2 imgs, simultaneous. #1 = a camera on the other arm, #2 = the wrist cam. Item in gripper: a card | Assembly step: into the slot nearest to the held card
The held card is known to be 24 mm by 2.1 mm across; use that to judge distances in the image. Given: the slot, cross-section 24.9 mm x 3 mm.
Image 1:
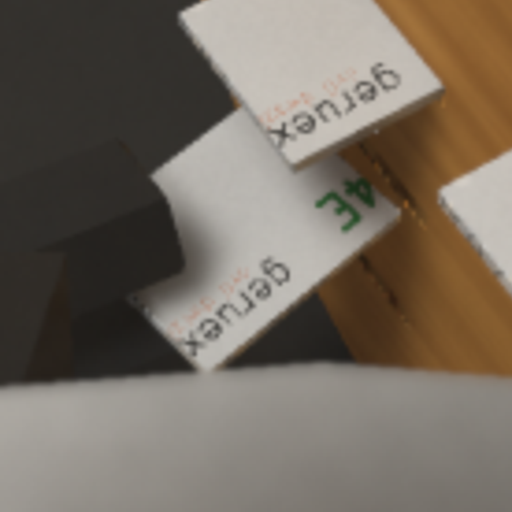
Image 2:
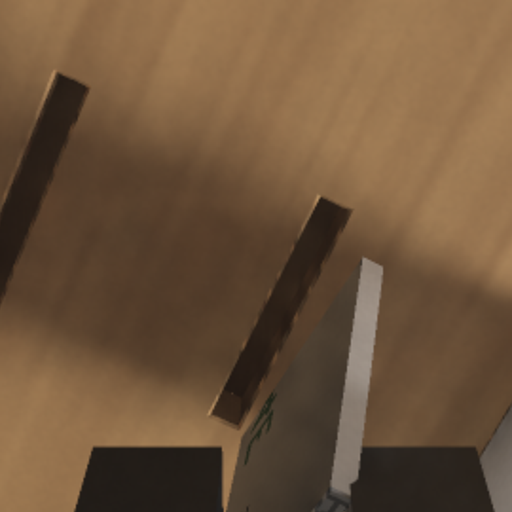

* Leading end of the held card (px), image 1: [332, 153]
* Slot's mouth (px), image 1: [369, 150]
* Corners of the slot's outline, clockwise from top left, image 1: [316, 75], [426, 215], [424, 228], [316, 89]
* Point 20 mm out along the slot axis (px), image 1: [233, 222]
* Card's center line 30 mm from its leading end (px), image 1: [151, 297]
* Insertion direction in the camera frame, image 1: [0.84, -0.46, 0.28]
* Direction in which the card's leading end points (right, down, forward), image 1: [0.71, -0.60, 0.37]
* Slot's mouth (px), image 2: [277, 316]
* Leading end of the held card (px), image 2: [309, 355]
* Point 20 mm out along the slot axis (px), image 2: [266, 408]
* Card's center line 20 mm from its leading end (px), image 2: [285, 493]
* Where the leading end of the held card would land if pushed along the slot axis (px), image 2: [311, 331]
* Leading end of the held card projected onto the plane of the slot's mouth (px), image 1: [370, 134]
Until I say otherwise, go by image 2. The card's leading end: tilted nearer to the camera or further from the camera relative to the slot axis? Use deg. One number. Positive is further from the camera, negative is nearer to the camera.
-11.6
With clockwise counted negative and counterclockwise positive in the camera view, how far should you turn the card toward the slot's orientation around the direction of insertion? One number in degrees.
+3.3°
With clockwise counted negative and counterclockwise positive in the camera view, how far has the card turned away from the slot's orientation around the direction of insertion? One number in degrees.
-3.3°
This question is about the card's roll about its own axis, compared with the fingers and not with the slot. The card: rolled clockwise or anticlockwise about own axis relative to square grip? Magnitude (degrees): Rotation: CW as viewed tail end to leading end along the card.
Clockwise, 27.7°
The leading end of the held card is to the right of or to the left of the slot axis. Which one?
Right
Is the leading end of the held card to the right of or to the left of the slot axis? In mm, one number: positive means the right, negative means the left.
3
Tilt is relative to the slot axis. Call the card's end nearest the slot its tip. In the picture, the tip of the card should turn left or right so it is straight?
left
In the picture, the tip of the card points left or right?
right
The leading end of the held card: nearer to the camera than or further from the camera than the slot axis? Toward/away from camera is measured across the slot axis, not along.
Further
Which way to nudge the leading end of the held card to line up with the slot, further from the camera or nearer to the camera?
Nearer
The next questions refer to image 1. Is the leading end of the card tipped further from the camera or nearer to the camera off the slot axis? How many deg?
Further, 6.9°
